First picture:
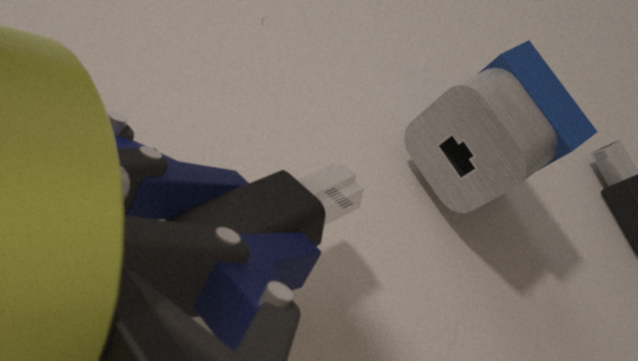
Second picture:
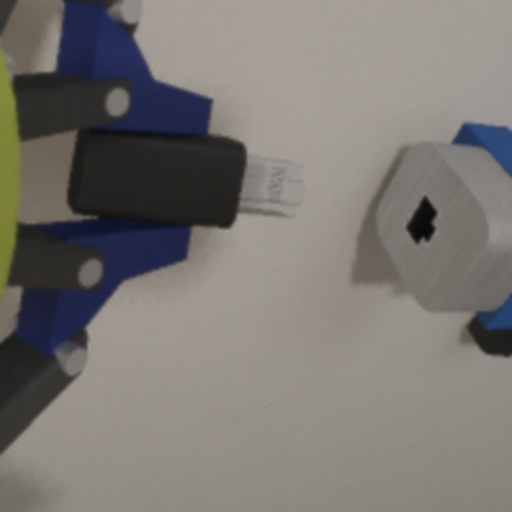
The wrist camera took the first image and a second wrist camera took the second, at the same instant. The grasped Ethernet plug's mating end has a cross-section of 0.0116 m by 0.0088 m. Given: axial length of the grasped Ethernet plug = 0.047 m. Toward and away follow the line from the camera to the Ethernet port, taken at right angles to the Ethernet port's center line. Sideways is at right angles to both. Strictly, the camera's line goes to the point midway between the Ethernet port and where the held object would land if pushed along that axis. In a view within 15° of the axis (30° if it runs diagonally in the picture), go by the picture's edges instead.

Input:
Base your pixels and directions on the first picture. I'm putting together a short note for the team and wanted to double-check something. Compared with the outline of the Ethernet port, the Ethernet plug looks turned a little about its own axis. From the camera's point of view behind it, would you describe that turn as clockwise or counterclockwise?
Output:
Counterclockwise

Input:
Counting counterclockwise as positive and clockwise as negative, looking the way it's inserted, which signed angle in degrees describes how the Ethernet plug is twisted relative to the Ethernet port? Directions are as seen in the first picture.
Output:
29.6°

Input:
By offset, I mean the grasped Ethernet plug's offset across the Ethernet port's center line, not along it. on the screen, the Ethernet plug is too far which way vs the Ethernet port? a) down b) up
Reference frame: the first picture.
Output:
b

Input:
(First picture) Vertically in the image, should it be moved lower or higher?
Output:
Lower

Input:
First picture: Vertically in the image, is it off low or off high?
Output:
High

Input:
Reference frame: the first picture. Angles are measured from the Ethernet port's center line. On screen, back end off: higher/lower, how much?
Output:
Higher, 3.7°

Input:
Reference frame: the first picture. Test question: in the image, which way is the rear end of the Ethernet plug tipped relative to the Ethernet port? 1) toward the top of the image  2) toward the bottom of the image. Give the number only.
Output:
1
